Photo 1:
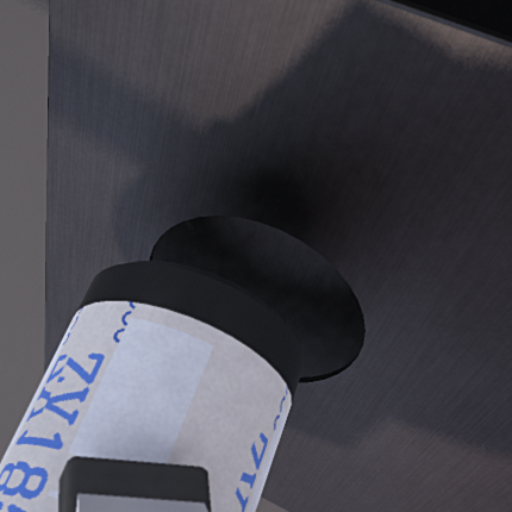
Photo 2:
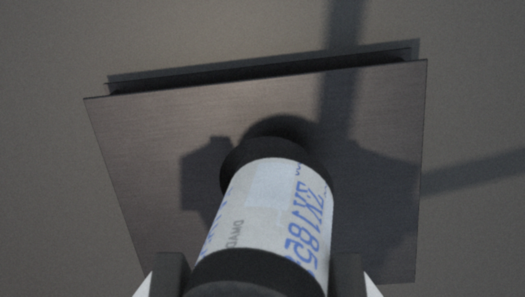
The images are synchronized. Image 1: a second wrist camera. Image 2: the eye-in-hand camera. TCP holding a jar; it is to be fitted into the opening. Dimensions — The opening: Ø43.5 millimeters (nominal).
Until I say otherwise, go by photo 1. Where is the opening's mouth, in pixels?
(250, 305)
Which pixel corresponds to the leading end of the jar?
(196, 322)
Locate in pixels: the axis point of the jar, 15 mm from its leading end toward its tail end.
(165, 395)
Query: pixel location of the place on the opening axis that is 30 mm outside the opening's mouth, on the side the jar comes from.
(182, 426)
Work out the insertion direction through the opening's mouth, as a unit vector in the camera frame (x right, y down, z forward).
[0.49, -0.69, 0.54]
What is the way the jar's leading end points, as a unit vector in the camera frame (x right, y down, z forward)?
[0.40, -0.82, 0.41]
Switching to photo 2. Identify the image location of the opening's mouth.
(268, 181)
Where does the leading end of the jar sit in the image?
(283, 185)
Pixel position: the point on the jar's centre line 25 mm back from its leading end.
(272, 231)
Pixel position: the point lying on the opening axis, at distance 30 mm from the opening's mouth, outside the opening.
(266, 224)
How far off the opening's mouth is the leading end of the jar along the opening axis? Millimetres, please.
14.0 mm
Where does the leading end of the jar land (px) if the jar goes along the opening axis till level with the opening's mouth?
(283, 168)
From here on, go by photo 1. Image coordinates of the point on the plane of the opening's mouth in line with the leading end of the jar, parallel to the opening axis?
(228, 269)
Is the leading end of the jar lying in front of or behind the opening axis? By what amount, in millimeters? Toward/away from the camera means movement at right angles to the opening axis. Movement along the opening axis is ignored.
In front, 6.2 mm
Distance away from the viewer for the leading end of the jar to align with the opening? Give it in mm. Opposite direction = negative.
6.2
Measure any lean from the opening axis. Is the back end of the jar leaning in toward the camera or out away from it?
away
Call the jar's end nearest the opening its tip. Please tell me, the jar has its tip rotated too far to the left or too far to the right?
Too far to the left.
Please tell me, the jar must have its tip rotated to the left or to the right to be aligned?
To the right.
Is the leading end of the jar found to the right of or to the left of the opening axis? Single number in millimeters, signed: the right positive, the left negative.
-6.9
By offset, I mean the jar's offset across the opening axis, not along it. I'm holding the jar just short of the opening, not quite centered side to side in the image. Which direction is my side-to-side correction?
Rightward.
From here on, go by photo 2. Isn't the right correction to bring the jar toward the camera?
No
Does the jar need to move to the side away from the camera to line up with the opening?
Yes
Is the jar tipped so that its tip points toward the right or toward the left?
Its tip points toward the right.
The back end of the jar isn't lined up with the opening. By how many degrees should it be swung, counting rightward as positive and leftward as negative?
+9°
